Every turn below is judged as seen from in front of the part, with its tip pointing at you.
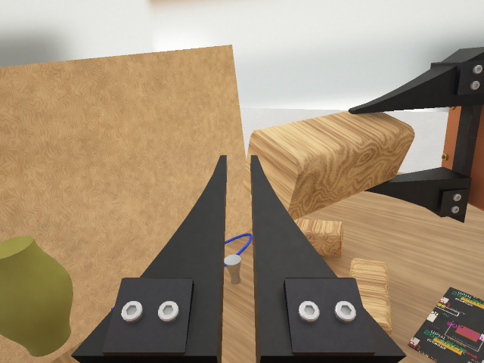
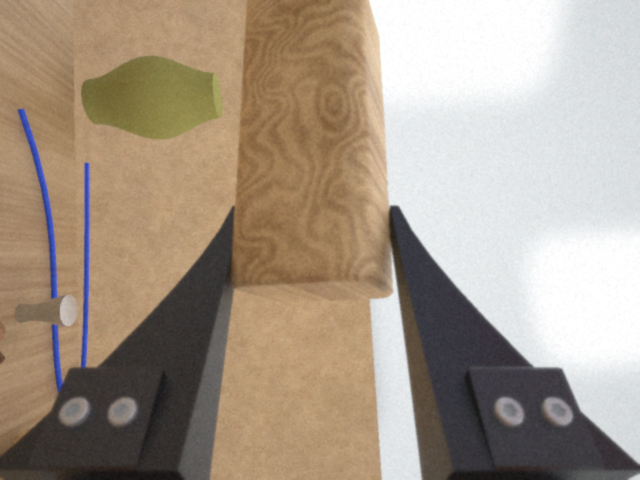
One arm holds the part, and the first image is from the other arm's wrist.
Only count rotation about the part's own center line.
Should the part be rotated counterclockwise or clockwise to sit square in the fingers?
counterclockwise
